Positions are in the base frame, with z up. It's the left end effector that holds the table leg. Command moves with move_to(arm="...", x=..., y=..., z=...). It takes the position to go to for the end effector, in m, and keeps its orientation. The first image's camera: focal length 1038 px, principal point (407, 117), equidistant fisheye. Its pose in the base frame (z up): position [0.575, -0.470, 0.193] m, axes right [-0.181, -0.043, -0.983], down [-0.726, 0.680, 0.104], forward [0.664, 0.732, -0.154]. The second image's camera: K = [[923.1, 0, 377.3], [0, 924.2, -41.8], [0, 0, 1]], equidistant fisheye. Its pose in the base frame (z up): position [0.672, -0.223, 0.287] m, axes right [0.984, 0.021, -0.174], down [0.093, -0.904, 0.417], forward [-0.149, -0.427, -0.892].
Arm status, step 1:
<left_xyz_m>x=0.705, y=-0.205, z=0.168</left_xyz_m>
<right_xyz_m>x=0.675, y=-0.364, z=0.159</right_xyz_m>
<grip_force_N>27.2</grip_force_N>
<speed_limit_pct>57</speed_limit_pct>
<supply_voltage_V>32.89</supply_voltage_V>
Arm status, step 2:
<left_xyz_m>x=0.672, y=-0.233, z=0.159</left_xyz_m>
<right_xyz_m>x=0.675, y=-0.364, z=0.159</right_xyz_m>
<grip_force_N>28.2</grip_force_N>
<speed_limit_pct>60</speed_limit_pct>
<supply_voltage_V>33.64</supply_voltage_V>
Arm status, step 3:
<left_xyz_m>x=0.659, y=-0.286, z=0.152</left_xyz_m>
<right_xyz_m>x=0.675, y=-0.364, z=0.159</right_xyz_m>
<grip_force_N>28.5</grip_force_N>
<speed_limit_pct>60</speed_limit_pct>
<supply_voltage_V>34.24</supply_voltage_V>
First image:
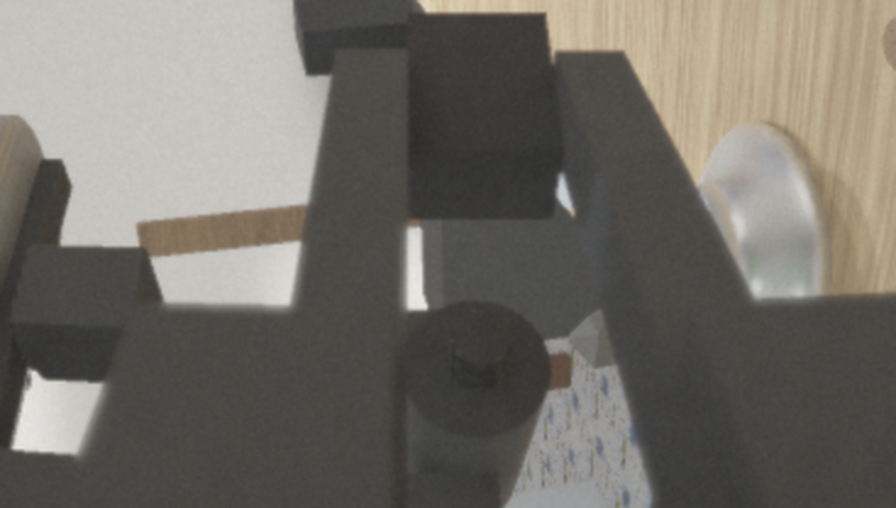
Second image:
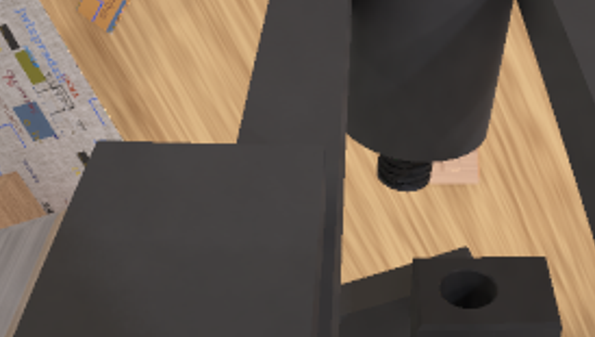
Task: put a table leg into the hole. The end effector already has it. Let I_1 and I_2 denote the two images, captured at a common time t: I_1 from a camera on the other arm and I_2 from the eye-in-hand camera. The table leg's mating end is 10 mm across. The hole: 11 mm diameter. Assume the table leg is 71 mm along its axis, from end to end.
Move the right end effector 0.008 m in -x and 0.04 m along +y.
move_to(arm="right", x=0.667, y=-0.324, z=0.159)

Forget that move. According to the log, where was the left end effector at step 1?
x=0.705, y=-0.205, z=0.168

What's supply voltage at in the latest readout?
34.24 V

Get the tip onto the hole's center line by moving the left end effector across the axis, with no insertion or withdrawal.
move_to(arm="left", x=0.673, y=-0.286, z=0.151)
